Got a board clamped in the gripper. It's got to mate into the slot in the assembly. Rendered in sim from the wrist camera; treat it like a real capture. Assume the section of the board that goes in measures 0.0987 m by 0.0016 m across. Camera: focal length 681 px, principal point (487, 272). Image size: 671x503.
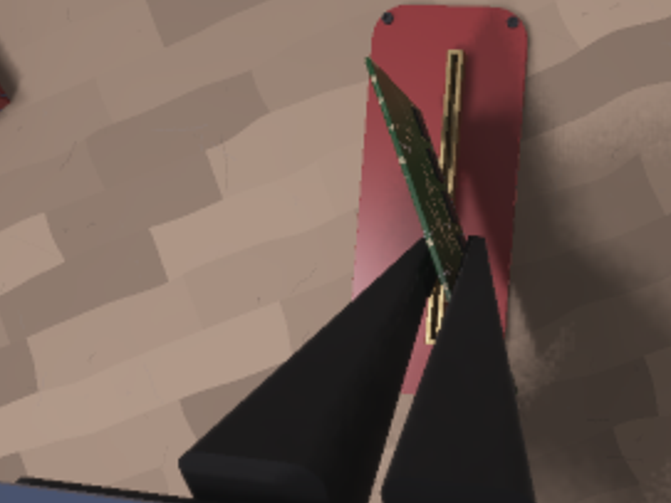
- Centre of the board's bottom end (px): (467, 251)
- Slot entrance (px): (443, 197)
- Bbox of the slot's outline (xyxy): [430, 60, 457, 333]
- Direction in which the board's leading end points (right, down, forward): [0.13, 0.01, 0.99]
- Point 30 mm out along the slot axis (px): (424, 185)
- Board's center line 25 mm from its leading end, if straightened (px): (454, 248)
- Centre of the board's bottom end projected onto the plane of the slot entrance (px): (471, 252)

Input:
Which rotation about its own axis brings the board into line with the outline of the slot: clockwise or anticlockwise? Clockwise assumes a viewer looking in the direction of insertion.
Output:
Clockwise

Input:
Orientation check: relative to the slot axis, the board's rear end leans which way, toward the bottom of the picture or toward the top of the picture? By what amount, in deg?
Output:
0.0°

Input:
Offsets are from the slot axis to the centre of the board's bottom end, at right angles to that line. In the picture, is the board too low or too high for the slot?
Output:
It's too low in the picture.

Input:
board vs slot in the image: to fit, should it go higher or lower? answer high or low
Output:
high

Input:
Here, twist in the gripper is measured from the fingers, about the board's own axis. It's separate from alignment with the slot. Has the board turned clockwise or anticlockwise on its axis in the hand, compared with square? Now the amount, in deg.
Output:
23.8° anticlockwise

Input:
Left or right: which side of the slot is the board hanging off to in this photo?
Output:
right

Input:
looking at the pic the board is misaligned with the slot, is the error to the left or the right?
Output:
to the right
